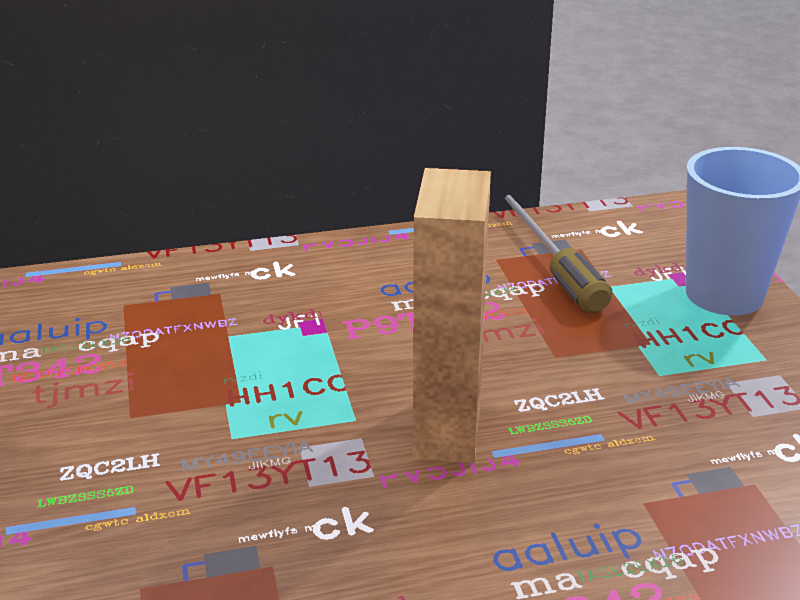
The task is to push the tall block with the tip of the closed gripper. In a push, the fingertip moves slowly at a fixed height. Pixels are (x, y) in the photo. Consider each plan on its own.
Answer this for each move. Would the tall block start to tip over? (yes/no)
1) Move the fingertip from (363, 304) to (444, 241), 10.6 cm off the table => yes
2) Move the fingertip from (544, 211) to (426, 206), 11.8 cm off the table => yes
